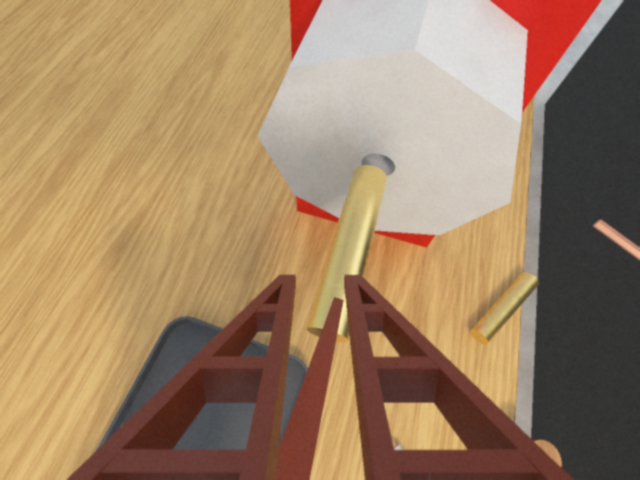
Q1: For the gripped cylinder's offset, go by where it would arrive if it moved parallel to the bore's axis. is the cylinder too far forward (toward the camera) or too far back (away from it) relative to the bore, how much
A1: too far forward, 4 mm
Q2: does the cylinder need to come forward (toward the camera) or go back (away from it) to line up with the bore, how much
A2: back, 4 mm
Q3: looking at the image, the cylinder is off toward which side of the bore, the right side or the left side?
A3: the left side
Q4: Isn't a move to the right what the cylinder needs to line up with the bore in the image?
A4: Yes
